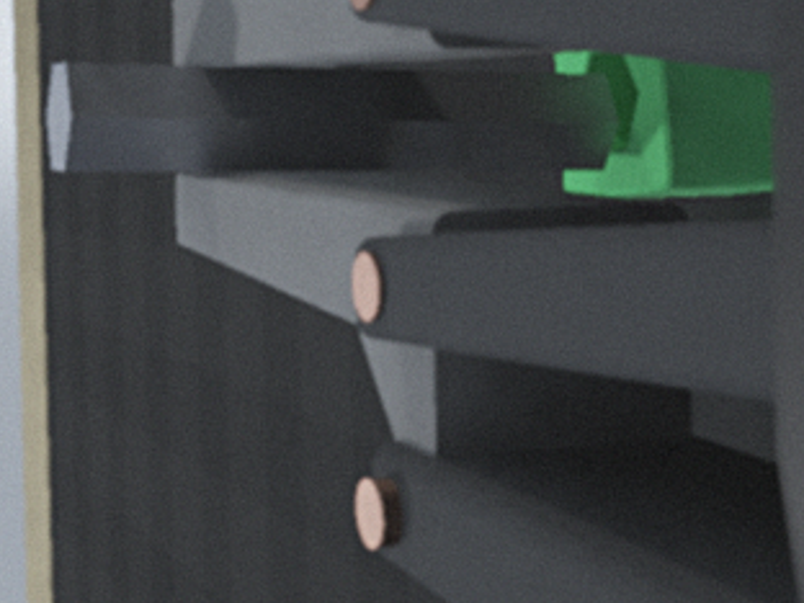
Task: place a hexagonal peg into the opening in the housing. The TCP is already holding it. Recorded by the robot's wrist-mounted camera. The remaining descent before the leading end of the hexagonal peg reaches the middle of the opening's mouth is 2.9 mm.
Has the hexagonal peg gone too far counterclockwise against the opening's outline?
No
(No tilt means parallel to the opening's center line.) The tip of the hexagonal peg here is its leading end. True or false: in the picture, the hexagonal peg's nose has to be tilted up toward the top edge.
True
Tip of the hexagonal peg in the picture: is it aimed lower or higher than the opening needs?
lower
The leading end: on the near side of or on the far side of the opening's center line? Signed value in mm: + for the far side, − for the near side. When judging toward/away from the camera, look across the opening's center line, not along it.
-1.5
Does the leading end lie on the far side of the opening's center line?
no
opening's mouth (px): (607, 99)
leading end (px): (590, 122)
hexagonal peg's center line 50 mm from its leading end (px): (125, 117)
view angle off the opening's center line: 60°
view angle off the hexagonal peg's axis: 61°
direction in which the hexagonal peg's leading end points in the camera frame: [0.96, 0.01, 0.26]
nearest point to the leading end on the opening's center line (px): (582, 100)
